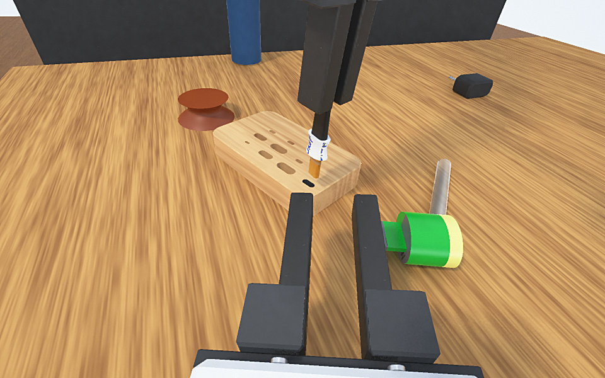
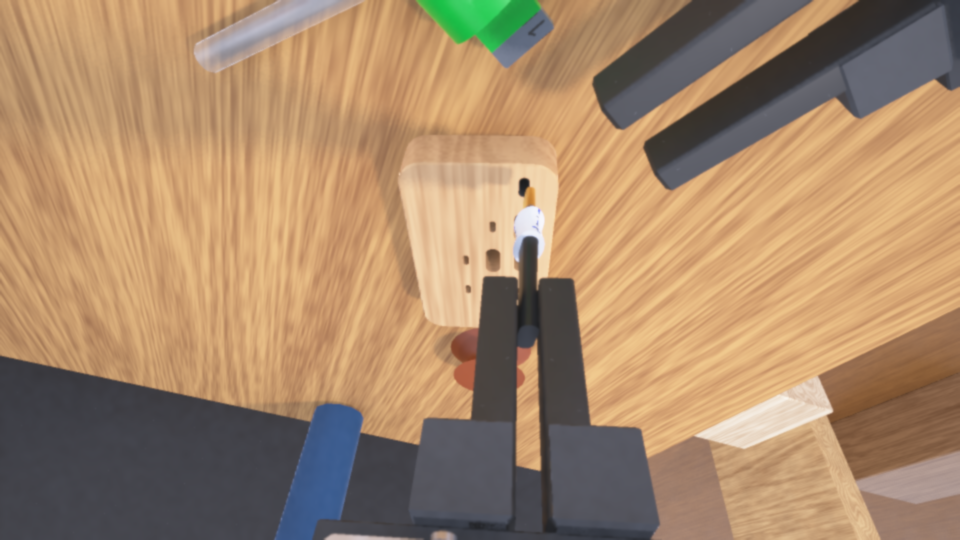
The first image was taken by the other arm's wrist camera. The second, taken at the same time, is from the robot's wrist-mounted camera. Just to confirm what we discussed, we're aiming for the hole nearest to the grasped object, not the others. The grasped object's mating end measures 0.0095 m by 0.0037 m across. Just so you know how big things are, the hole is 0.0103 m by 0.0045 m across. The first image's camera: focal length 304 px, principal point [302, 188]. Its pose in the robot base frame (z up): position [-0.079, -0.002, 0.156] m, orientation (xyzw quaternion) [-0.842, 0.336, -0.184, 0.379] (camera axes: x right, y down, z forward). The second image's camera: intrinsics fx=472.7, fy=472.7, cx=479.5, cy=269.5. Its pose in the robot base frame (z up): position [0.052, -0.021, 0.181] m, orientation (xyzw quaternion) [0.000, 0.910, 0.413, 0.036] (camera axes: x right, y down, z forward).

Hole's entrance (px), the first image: [308, 183]
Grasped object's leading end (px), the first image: [313, 174]
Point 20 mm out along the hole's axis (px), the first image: [310, 159]
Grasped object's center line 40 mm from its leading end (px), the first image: [321, 121]
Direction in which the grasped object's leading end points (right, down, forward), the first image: [-0.09, 0.75, 0.66]
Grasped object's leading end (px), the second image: [529, 195]
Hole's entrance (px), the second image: [524, 187]
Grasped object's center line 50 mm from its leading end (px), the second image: [527, 289]
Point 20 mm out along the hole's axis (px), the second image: [523, 219]
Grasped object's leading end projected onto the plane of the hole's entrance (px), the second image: [529, 177]
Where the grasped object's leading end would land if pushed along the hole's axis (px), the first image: [312, 188]

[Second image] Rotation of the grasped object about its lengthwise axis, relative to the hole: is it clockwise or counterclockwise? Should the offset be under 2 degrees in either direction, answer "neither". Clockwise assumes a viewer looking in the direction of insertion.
Clockwise

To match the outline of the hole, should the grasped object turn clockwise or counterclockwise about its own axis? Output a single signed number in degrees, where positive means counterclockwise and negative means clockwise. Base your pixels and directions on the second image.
9.8

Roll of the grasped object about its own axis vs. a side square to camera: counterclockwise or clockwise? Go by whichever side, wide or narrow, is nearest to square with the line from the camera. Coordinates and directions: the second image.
Clockwise

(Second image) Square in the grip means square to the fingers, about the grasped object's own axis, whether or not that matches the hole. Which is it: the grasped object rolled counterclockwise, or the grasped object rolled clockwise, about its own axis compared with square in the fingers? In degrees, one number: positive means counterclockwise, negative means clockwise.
-9.8

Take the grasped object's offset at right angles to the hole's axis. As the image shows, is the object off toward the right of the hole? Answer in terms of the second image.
Yes

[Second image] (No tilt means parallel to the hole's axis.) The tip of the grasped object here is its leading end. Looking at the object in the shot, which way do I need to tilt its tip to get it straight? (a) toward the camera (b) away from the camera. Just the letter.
a

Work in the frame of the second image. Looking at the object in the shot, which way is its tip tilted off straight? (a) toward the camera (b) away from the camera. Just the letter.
b

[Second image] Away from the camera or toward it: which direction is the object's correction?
Away from the camera.

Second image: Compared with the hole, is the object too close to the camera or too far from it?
Too close

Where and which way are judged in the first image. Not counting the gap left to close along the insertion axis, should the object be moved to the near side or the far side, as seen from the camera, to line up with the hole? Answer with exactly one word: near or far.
far

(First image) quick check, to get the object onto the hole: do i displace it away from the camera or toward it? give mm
away from the camera, 5 mm
